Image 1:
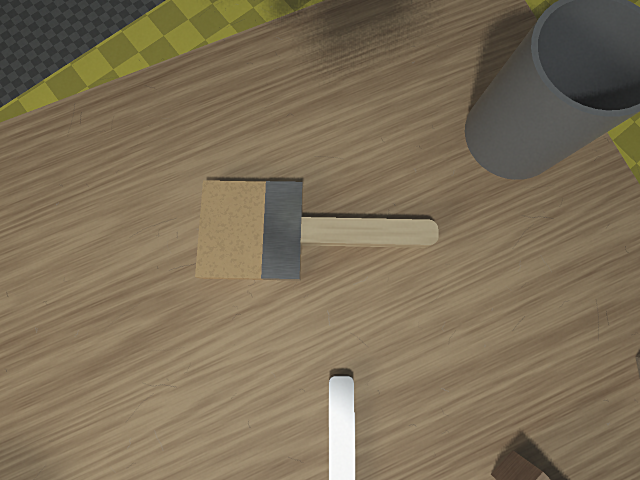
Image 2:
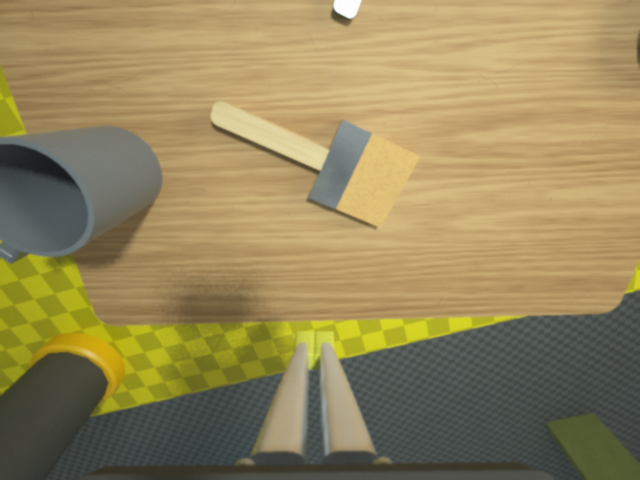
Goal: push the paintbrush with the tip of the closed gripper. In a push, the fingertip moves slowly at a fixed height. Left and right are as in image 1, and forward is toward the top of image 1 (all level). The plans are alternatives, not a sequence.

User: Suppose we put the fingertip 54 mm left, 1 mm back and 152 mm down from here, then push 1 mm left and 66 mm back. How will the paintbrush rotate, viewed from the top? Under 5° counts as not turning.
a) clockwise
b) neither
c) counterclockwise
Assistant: c

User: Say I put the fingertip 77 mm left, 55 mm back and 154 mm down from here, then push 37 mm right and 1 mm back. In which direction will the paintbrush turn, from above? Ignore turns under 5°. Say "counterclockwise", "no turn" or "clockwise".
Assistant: no turn

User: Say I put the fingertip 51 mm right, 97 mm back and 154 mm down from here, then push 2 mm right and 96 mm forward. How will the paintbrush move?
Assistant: It slides, and turns counterclockwise by about 45° (seen from above).

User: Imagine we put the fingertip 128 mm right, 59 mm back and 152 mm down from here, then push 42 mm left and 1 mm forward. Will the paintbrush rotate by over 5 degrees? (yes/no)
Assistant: no

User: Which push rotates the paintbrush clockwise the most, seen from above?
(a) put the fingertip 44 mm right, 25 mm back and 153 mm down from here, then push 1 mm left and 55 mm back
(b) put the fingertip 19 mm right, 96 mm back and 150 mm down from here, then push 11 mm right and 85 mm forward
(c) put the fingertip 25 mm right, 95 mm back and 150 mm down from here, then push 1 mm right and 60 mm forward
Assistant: (a)

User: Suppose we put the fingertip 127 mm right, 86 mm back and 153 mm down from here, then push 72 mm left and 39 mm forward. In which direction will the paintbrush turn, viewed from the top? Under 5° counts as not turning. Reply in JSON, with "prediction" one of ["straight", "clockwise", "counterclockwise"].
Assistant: {"prediction": "counterclockwise"}

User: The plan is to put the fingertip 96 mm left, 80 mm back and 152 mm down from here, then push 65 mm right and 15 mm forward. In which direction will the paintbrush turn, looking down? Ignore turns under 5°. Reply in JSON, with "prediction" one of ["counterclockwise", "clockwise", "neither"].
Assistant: {"prediction": "neither"}

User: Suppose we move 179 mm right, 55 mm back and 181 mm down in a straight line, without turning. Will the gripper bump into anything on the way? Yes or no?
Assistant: Yes
